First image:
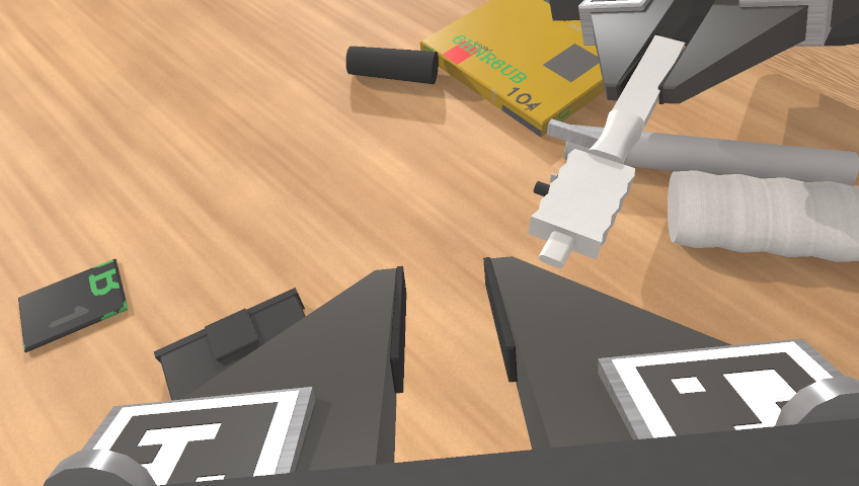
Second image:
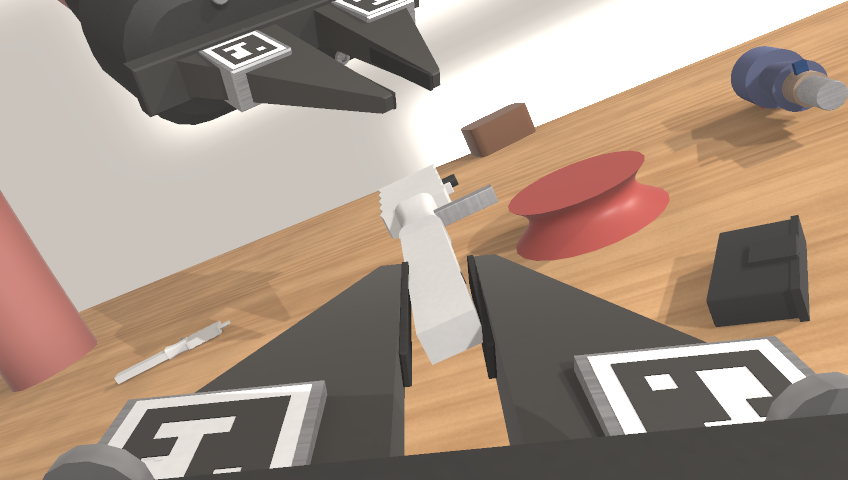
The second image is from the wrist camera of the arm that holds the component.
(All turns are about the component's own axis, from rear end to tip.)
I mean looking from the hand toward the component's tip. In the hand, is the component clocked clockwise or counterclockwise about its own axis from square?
Counterclockwise
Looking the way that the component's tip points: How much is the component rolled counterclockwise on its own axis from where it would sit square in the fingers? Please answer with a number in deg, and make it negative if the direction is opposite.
18
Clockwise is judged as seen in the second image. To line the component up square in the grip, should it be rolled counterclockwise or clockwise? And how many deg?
Clockwise, 18 degrees
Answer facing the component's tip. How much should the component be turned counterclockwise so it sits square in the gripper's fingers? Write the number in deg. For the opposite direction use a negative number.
18
